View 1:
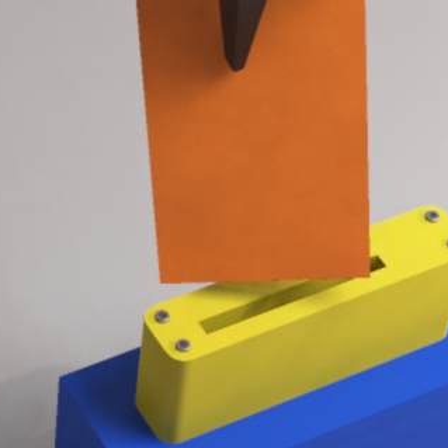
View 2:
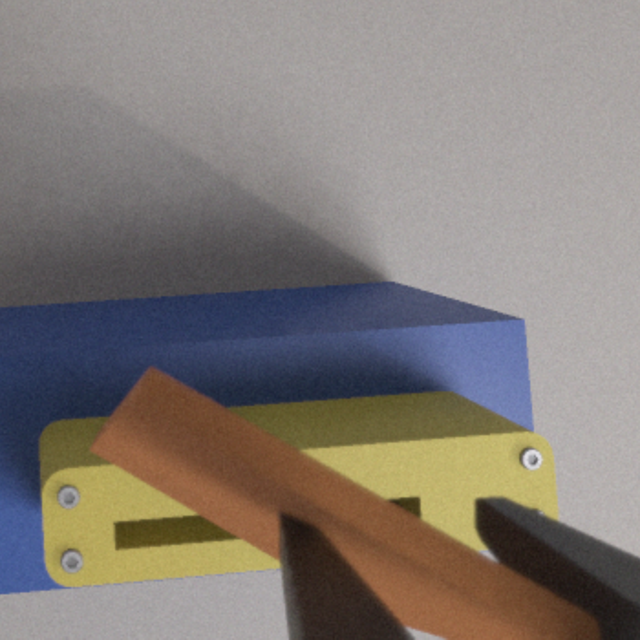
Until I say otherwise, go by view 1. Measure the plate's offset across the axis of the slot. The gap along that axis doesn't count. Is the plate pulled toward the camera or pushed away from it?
pulled

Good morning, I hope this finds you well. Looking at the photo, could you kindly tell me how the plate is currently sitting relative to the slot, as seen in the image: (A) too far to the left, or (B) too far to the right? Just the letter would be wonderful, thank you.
A

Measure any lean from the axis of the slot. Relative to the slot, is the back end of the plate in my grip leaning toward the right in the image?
No

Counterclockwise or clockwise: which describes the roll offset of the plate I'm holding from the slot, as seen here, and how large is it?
Clockwise, 33.2°.

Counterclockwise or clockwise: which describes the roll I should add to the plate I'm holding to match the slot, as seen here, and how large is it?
Counterclockwise, 33.2°.

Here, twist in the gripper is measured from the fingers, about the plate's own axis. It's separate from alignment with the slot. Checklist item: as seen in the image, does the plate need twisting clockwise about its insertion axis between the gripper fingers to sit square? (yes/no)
No

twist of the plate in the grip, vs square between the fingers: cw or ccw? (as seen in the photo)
cw

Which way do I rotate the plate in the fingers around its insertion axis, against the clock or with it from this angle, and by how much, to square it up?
Against the clock, 31.8°

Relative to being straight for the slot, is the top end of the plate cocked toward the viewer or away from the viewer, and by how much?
Away from the viewer, 14.6°

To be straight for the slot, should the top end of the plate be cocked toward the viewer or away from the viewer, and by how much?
Toward the viewer, 14.6°

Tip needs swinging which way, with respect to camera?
Away from the camera.
